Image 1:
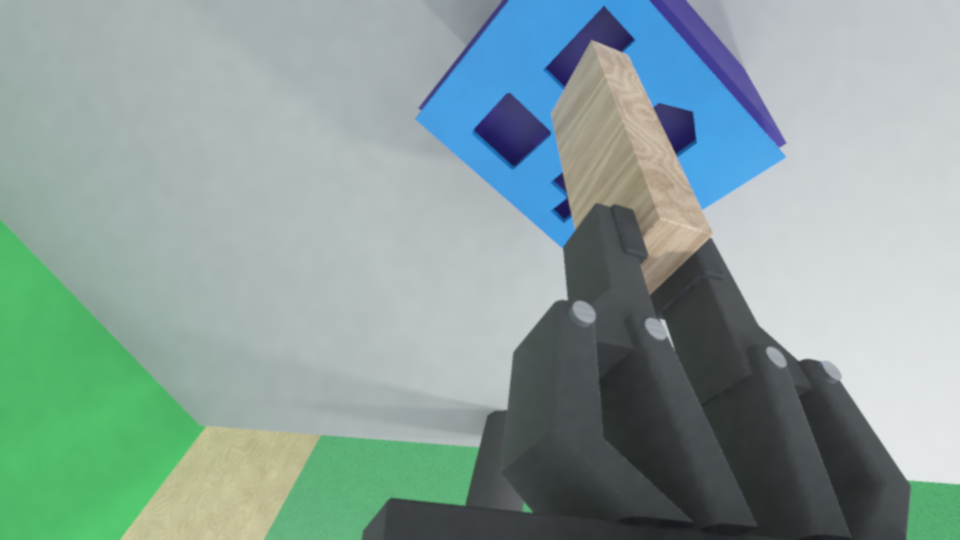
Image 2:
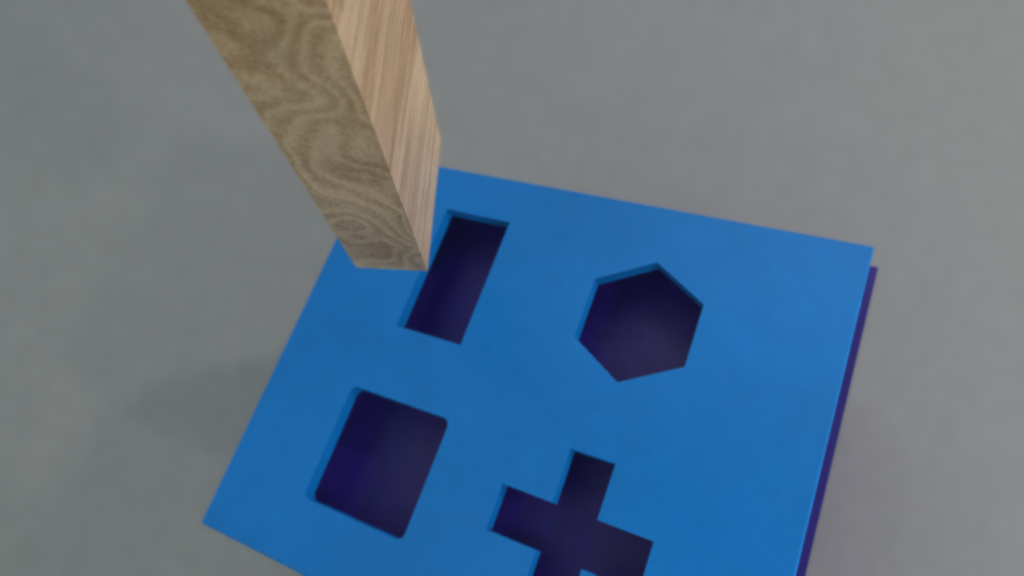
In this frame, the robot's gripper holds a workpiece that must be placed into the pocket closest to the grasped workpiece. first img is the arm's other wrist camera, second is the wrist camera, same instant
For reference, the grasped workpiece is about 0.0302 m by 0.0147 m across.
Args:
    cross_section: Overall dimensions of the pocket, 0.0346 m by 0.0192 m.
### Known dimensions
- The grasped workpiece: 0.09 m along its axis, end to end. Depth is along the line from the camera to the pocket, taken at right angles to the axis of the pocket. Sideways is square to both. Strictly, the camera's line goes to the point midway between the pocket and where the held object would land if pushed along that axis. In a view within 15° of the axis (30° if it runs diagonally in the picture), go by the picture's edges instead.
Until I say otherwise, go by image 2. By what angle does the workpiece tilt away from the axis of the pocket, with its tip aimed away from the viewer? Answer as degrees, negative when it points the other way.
13.8
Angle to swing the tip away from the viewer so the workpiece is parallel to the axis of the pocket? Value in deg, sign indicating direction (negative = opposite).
-13.8
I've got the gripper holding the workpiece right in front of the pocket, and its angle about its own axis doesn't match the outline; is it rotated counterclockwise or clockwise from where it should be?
It's rotated 17.5° counterclockwise from where it should be.
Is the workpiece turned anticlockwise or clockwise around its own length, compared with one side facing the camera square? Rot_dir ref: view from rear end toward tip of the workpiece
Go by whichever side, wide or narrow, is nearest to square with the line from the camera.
Clockwise
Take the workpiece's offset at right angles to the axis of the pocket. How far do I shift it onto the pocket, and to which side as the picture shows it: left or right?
2.0 mm to the left
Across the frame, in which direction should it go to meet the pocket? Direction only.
left
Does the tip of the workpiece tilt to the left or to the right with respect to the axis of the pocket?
Left
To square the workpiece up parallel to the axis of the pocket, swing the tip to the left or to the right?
Right
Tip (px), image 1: [587, 85]
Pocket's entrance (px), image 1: [587, 55]
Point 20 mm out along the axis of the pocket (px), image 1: [584, 70]
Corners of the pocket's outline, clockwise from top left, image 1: [604, 5], [636, 40], [573, 99], [543, 69]
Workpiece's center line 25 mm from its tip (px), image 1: [599, 122]
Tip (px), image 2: [400, 203]
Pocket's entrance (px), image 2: [453, 273]
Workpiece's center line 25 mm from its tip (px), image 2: [376, 141]
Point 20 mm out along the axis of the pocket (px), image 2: [421, 239]
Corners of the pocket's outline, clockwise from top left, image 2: [446, 208], [509, 222], [460, 344], [396, 325]
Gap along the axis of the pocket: 35.9 mm
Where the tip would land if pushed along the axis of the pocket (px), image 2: [461, 271]
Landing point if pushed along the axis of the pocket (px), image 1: [593, 56]
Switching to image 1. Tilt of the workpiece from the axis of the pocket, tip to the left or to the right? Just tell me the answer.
Left
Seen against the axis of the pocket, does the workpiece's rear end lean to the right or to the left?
Right
